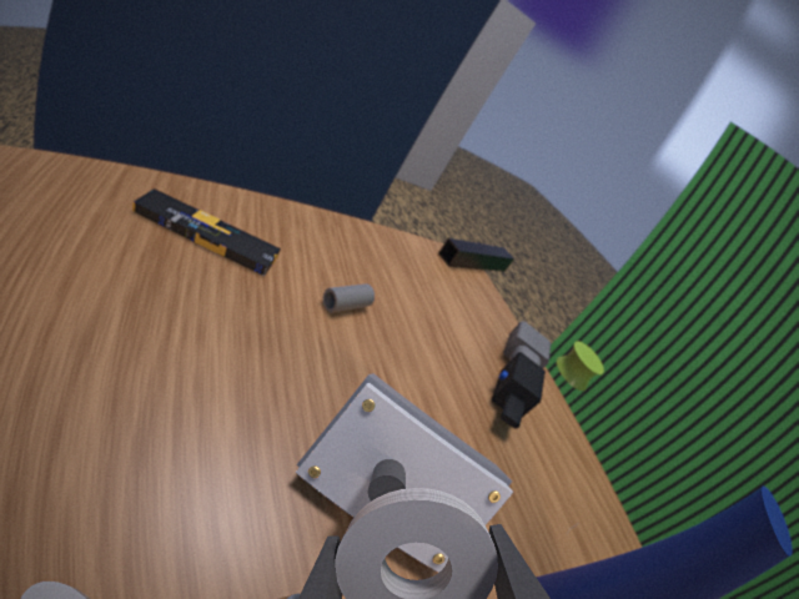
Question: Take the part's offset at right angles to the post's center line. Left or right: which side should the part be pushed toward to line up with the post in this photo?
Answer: left
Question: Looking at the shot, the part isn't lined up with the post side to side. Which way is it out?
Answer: Right
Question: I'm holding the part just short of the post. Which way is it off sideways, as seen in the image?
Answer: Right.
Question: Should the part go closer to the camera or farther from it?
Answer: Farther
